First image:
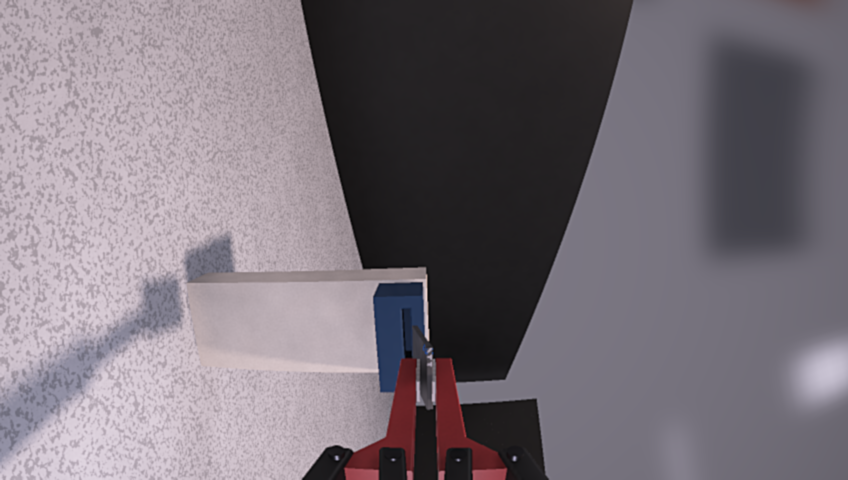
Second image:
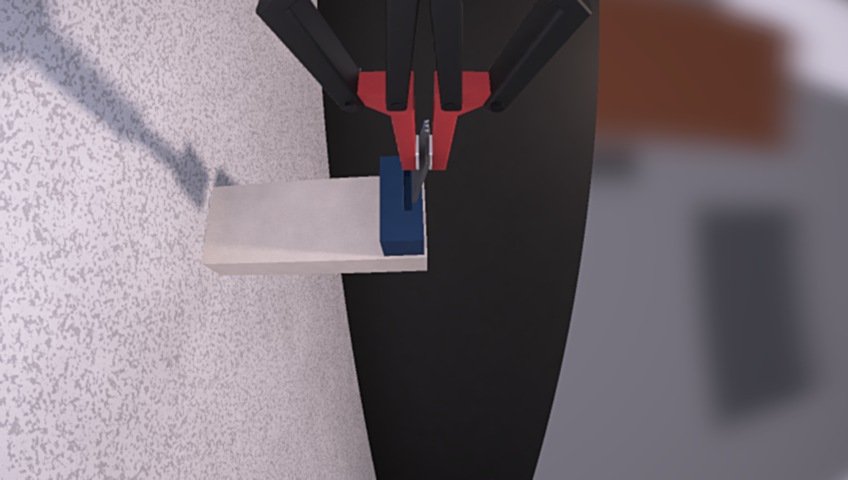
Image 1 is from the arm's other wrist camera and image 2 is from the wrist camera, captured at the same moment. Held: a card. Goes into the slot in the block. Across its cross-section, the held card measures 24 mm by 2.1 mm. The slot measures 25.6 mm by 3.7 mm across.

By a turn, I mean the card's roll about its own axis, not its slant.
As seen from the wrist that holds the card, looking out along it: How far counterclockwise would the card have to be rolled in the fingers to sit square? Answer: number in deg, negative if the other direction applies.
-1
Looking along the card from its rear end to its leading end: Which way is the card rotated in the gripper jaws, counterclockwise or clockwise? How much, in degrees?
Counterclockwise, 1 deg
